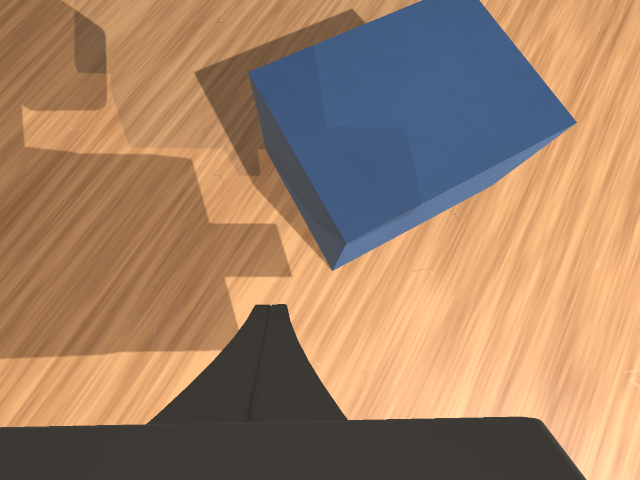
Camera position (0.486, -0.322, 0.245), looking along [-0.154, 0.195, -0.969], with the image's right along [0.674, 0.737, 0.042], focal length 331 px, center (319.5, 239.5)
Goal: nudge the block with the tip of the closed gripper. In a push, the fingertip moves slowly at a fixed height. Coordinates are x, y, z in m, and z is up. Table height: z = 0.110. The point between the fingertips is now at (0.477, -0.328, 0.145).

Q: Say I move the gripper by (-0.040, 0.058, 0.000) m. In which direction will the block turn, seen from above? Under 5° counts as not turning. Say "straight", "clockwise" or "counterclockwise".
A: clockwise

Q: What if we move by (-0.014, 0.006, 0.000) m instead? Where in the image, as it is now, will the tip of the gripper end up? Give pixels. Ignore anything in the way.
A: (256, 269)

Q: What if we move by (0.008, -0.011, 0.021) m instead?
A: (248, 376)
